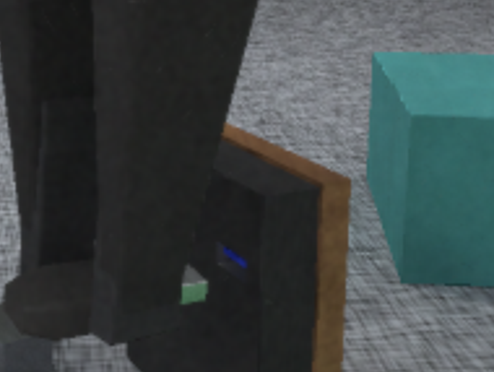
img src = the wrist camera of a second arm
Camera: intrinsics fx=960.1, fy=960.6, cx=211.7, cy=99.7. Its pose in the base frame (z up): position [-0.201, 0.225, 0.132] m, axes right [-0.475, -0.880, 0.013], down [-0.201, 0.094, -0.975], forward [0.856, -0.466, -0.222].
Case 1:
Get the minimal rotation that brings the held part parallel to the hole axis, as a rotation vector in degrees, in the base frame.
[-3, 0, -2]
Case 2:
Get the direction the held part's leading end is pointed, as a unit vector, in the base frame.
[0.04, -1.00, -0.05]
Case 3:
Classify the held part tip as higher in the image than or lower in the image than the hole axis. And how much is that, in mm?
lower, 2 mm
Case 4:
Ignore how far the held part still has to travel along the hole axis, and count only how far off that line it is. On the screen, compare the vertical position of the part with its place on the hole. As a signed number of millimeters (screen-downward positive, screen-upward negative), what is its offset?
+2 mm
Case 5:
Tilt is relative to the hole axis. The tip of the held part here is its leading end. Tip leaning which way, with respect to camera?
Away from the camera.
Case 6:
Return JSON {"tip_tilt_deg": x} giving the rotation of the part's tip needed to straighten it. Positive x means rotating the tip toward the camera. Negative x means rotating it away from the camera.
{"tip_tilt_deg": 3.4}
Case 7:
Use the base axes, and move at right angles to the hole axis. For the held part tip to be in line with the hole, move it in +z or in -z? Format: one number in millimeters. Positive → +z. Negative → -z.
2
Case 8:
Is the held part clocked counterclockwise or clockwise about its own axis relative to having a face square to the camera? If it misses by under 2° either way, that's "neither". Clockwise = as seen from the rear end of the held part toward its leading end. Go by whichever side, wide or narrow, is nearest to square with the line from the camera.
clockwise
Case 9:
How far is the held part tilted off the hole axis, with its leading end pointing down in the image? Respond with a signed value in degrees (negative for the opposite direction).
1.7
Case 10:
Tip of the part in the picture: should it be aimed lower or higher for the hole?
higher
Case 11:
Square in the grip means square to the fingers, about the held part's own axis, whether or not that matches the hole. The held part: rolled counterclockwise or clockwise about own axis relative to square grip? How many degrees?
clockwise, 6.2°
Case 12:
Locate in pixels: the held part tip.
[193, 278]
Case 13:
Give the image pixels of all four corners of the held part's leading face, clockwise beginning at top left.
[180, 256], [208, 281], [206, 300], [178, 275]
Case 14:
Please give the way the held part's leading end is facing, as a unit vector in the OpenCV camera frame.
[0.86, -0.05, 0.51]
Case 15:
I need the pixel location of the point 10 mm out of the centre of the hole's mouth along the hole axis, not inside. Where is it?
[190, 270]
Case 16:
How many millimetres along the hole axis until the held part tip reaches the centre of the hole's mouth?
9 mm
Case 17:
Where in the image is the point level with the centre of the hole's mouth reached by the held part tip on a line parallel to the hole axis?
[231, 270]
